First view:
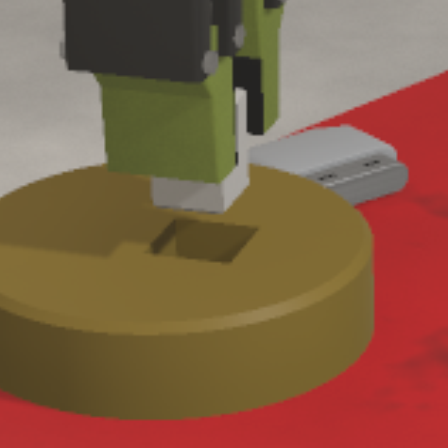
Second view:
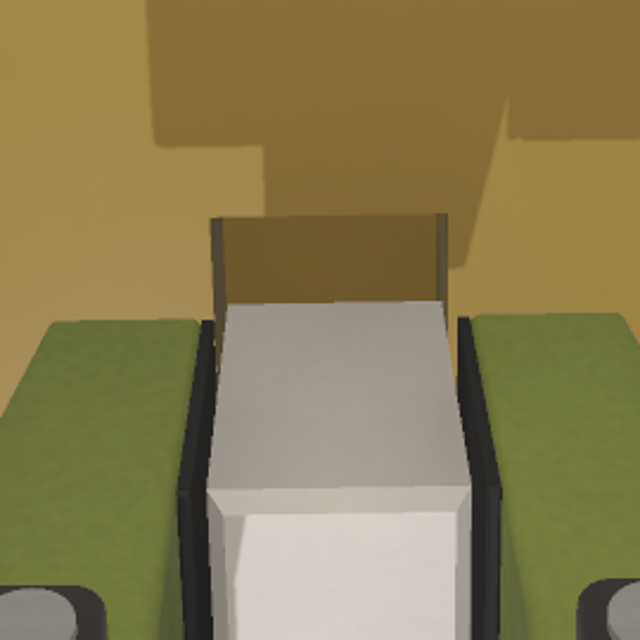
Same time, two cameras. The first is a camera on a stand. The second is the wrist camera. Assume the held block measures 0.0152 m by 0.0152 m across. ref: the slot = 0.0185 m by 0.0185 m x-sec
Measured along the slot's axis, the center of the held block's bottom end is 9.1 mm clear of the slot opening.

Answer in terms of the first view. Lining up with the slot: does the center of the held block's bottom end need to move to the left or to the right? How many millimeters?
Left, 0.1 mm
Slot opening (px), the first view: [202, 240]
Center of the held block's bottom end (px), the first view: [201, 198]
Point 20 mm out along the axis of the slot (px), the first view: [199, 149]
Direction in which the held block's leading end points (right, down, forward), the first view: [0.03, 0.96, 0.28]
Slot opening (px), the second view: [330, 321]
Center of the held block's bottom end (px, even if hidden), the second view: [336, 388]
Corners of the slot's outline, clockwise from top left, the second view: [209, 217], [448, 213], [447, 421], [218, 424]
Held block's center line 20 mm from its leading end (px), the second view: [340, 583]
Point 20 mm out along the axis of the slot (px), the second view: [333, 485]
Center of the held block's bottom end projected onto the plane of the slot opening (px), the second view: [334, 321]
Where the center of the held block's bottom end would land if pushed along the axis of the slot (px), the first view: [202, 239]
